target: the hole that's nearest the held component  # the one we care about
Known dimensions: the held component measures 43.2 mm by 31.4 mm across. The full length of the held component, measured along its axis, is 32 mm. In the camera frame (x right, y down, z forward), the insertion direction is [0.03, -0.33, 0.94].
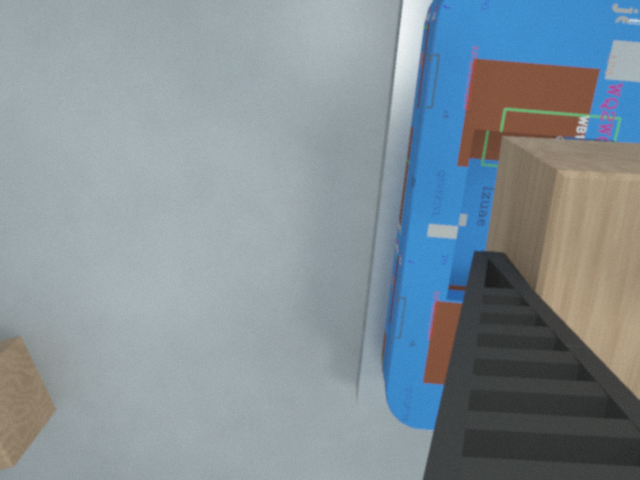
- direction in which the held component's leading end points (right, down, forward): [0.03, -0.33, 0.94]
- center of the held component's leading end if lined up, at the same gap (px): (575, 273)
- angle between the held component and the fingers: 0.0°
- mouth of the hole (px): (526, 224)
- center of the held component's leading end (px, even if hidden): (561, 243)
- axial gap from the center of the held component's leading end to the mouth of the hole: 34.2 mm

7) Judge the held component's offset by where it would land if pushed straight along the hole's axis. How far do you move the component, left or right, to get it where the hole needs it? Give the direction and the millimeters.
3.8 mm right

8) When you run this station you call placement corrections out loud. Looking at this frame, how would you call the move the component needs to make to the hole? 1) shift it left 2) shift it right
2

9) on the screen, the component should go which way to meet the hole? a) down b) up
a
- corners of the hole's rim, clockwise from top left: (474, 129), (615, 140), (573, 310), (446, 299)

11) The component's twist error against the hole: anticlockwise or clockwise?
The twist error is anticlockwise.

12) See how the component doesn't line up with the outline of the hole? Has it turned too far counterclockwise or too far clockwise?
counterclockwise
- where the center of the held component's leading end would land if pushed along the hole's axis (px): (514, 199)
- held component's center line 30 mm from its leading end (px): (628, 306)

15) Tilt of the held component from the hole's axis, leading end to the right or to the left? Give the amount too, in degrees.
0.0°
